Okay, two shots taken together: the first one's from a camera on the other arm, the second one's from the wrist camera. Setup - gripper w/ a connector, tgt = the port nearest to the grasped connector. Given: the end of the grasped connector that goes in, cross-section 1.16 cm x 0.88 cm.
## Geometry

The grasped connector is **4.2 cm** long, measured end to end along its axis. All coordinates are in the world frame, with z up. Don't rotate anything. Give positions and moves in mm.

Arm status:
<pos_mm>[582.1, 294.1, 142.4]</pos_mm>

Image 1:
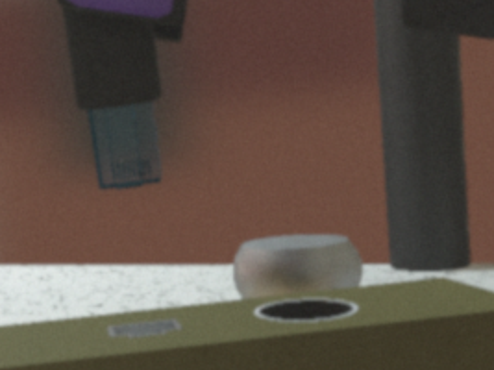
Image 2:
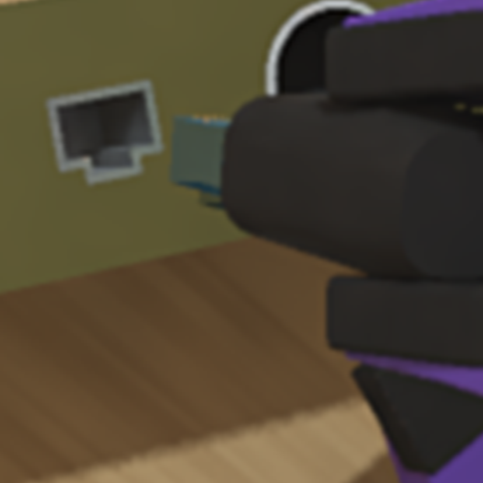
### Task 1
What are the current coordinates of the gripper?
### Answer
[582.1, 294.1, 142.4]
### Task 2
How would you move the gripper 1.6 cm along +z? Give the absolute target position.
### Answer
[582.1, 294.1, 158.4]
